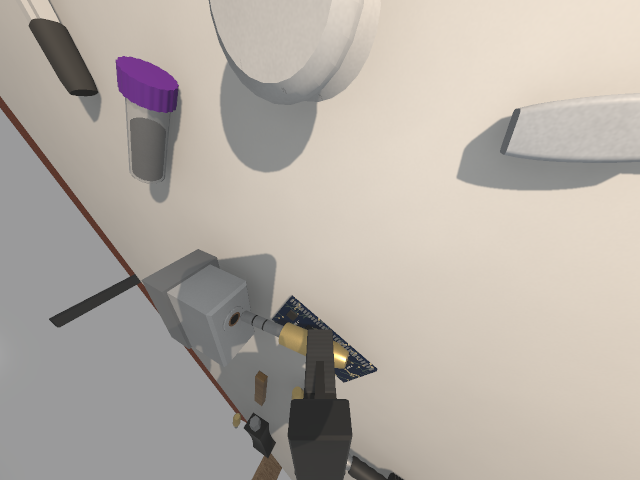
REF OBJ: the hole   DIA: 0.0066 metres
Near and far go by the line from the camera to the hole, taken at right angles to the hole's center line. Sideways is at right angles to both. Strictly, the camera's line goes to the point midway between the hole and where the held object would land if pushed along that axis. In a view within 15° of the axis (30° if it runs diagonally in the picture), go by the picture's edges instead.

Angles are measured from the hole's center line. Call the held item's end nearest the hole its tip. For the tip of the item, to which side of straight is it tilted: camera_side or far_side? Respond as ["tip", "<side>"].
["tip", "far_side"]
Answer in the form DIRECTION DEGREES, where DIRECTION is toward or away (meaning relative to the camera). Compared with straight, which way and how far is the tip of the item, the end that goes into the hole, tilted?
away 3
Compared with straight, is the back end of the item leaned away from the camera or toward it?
Toward the camera
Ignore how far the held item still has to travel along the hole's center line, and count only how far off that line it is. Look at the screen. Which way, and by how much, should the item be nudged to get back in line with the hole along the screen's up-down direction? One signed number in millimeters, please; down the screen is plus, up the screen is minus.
+4.2 mm
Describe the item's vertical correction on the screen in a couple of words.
Move it down
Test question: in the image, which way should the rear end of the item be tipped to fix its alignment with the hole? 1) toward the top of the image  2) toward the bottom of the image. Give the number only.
2
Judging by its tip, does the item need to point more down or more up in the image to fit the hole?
up
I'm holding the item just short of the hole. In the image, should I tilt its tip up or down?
Up
